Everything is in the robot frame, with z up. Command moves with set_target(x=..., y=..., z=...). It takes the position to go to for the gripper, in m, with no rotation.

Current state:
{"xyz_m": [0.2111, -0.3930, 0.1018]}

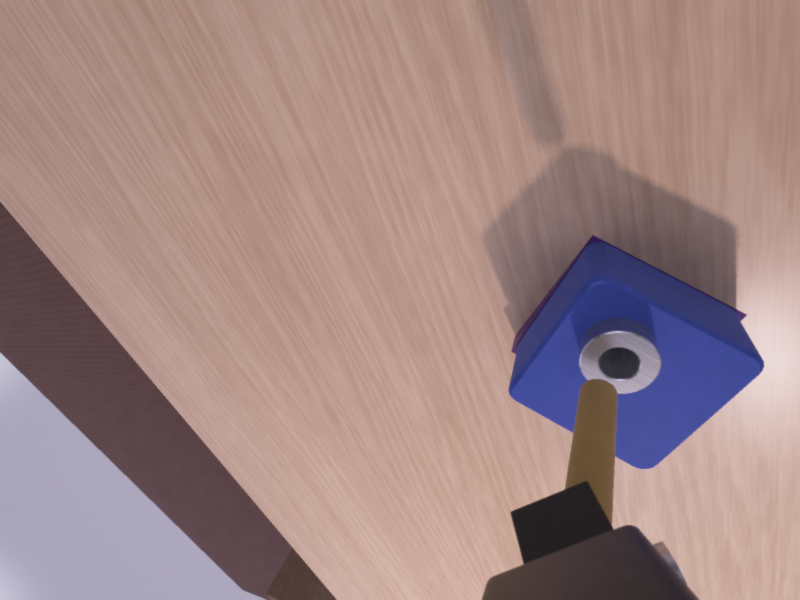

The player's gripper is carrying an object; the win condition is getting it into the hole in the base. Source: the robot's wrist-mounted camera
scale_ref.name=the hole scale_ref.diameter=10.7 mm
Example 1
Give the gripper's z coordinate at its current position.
0.1018 m
